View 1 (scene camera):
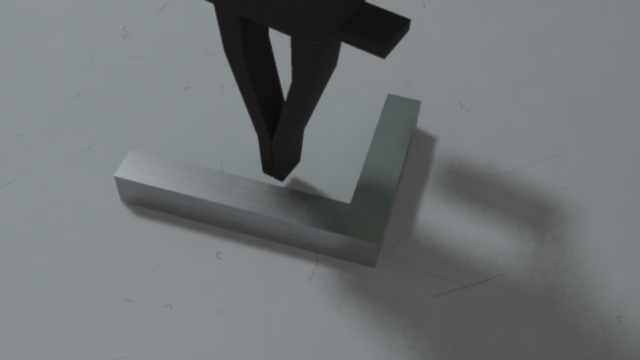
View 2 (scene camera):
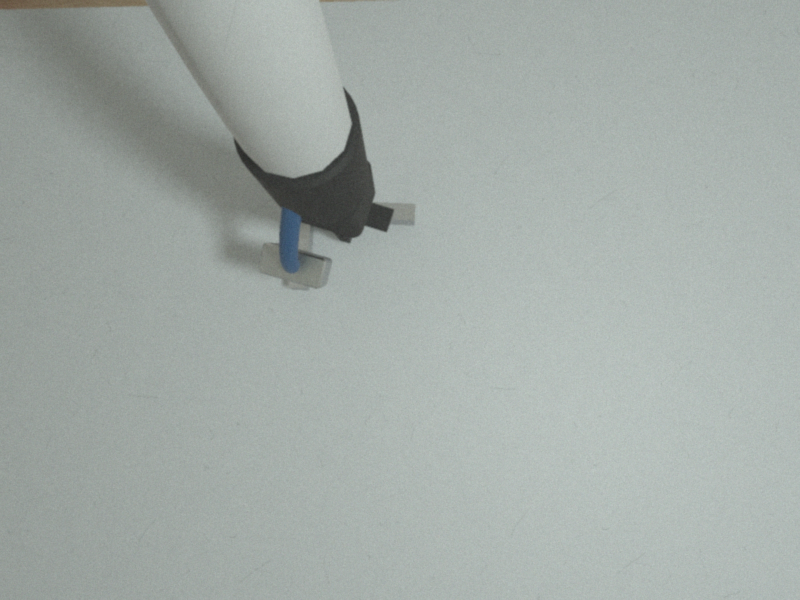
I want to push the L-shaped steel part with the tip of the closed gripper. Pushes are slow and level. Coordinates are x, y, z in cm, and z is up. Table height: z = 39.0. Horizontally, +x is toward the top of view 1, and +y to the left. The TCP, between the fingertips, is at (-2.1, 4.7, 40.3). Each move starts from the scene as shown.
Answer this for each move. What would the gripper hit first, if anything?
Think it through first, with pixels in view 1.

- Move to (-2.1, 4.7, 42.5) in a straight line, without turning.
Path of the gripper's tip: (281, 166) to (281, 136)
Height above the table: 1.3 cm to 3.5 cm
Nothing is in the way.
Answer: Nothing

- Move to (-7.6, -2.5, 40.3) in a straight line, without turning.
Path of the gripper's tip: (281, 166) to (437, 262)
Height above the table: 1.3 cm to 1.3 cm
After 2.2 cm, a finger hits the L-shaped steel part at (319, 196).
Answer: The L-shaped steel part

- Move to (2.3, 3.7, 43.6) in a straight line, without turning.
Path of the gripper's tip: (281, 166) to (303, 57)
Height above the table: 1.3 cm to 4.6 cm
Nothing is in the way.
Answer: Nothing
